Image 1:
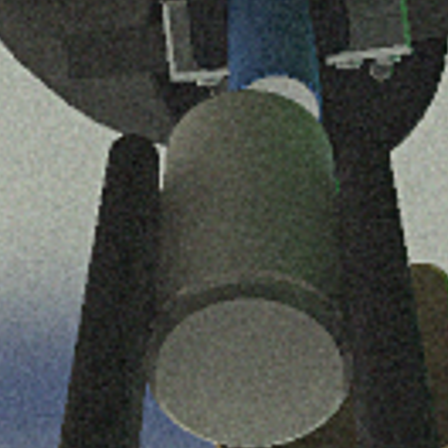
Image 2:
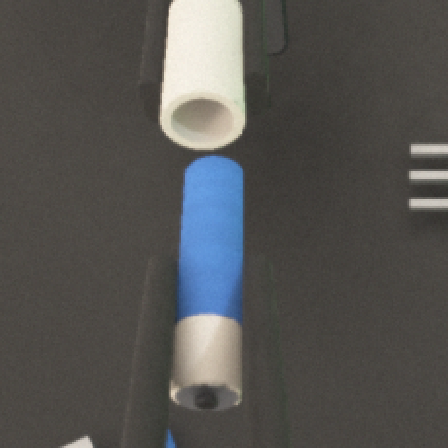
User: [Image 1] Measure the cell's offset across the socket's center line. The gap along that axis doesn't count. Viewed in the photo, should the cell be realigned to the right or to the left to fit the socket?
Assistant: Left
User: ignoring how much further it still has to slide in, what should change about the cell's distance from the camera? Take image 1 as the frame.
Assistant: make it closer
